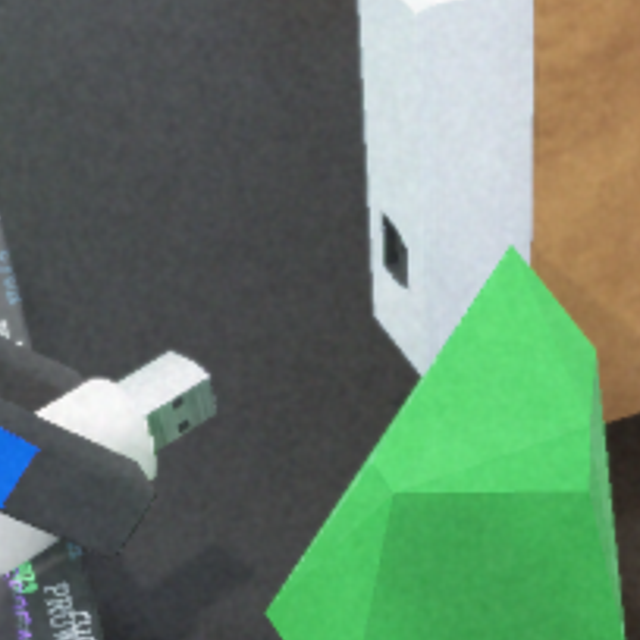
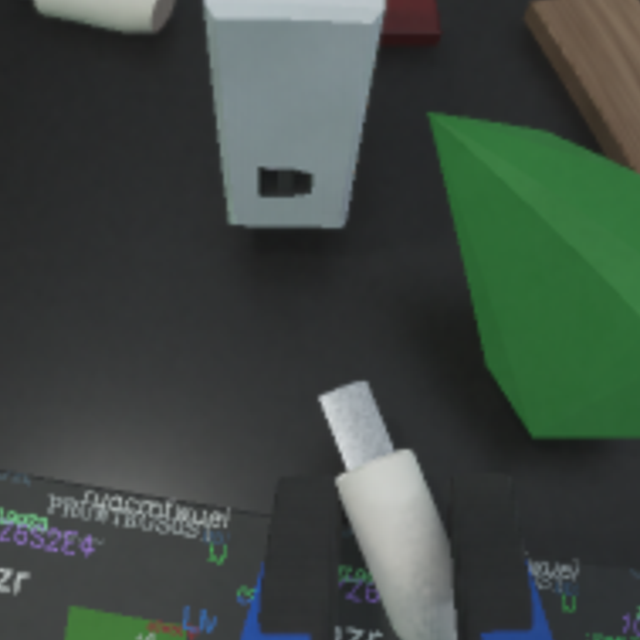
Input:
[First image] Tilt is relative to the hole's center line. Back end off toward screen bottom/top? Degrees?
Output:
Toward screen bottom, 14°
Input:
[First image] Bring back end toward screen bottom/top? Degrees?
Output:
Toward screen top, 14°
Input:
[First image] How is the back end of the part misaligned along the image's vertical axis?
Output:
Tilted down
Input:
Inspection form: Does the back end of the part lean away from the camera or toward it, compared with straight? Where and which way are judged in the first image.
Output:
The back end leans 17° toward the camera.
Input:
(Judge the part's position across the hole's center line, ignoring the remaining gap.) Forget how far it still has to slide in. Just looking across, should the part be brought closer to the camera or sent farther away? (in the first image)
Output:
farther away
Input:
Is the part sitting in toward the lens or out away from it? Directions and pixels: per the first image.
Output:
in
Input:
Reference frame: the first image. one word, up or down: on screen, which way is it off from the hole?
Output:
down
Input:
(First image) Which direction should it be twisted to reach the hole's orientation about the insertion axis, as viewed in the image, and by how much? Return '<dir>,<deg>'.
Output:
clockwise,8
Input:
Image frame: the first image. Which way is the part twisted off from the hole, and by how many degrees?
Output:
Counterclockwise, 8°
